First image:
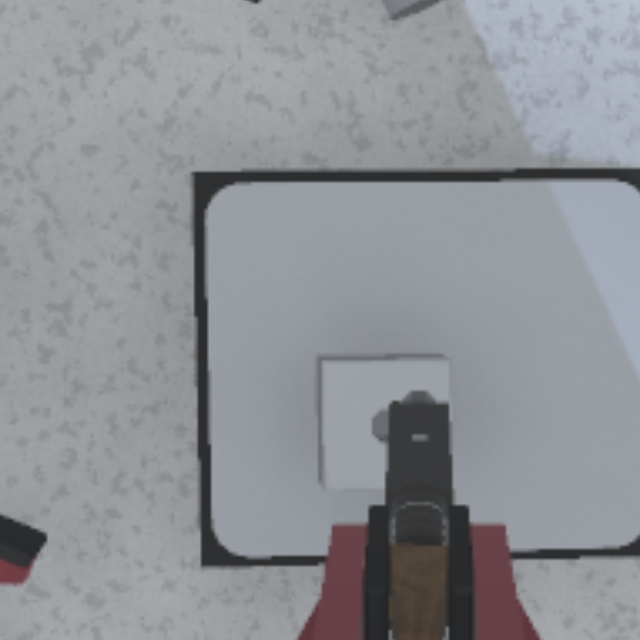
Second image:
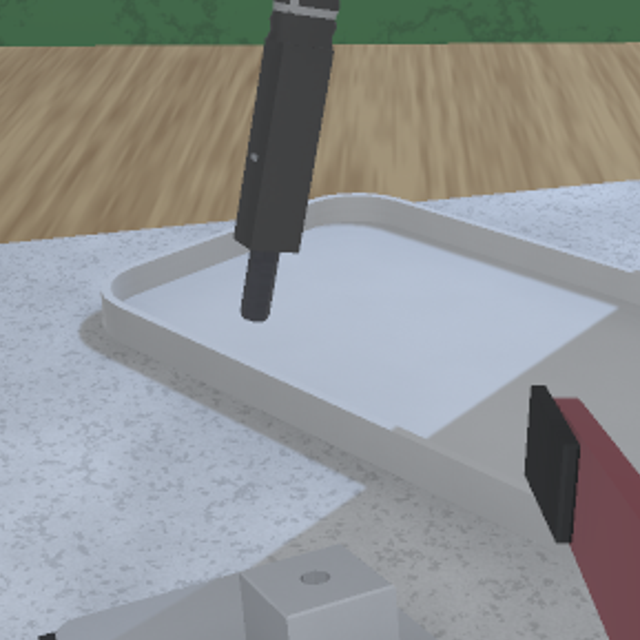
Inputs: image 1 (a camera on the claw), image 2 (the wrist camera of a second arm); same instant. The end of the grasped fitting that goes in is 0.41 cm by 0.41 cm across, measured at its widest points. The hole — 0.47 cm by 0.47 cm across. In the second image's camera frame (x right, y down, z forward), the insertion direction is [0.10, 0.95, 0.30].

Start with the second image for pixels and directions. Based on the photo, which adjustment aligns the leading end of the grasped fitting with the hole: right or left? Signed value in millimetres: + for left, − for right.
-5.6
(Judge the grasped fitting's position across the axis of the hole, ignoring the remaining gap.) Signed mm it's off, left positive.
5.6 mm
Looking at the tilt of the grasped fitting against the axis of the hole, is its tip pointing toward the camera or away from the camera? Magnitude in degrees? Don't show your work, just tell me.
0°
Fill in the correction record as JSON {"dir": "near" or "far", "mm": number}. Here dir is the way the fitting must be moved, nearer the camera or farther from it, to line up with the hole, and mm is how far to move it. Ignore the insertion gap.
{"dir": "far", "mm": 2.0}
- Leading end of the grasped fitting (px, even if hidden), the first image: [418, 405]
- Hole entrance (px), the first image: [387, 425]
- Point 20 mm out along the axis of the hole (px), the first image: [399, 437]
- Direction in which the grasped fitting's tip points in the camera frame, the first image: [0.00, -0.33, 0.94]
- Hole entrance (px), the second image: [315, 577]
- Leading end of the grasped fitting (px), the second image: [253, 318]
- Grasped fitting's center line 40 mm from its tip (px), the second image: [299, 45]
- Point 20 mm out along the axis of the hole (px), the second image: [304, 460]
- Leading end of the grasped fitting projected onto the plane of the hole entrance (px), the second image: [280, 586]
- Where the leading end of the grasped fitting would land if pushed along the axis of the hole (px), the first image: [389, 383]
